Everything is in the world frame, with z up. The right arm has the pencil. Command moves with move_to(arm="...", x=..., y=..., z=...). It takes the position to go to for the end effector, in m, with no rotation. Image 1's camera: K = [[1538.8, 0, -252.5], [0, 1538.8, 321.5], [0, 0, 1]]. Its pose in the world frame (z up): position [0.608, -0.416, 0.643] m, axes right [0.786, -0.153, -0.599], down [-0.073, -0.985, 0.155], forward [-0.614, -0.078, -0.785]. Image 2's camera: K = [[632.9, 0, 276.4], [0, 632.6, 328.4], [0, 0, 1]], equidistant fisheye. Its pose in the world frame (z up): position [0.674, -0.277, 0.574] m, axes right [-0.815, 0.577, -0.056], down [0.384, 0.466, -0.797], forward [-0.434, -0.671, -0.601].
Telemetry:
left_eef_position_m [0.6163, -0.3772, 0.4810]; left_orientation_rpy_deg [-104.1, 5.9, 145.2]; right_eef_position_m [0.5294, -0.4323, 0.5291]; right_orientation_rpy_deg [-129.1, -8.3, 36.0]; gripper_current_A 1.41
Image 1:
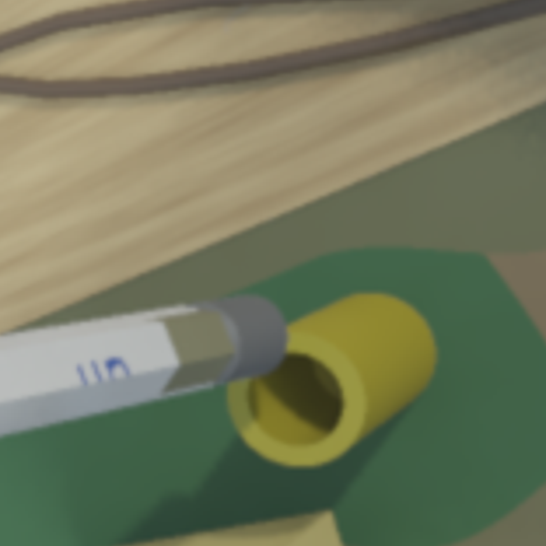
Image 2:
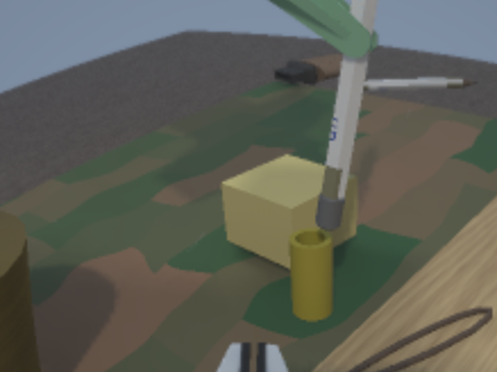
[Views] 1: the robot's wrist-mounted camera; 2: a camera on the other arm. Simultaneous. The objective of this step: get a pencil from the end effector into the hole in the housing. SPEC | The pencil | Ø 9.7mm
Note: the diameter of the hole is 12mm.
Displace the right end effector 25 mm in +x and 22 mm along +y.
move_to(arm="right", x=0.5544, y=-0.4103, z=0.5291)
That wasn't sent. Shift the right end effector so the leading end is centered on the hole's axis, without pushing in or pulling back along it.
move_to(arm="right", x=0.5301, y=-0.4420, z=0.5291)
